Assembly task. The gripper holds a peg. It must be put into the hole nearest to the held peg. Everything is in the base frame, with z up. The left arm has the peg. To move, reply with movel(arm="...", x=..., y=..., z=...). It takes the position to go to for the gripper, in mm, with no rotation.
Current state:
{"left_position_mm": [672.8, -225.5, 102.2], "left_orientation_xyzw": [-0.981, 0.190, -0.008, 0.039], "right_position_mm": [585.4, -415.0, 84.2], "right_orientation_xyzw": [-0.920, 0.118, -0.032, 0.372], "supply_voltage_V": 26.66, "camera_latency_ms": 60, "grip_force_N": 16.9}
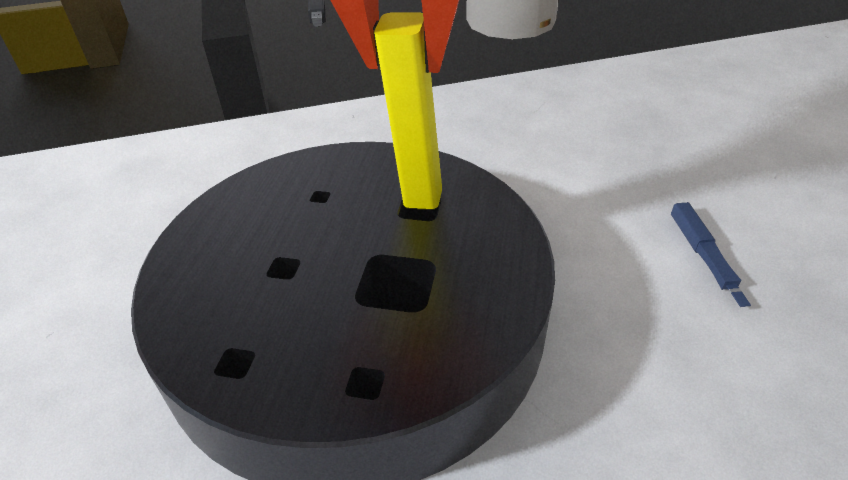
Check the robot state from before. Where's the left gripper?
[672.8, -225.5, 102.2]
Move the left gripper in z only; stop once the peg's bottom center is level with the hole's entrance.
movel(arm="left", x=672.8, y=-225.5, z=101.1)
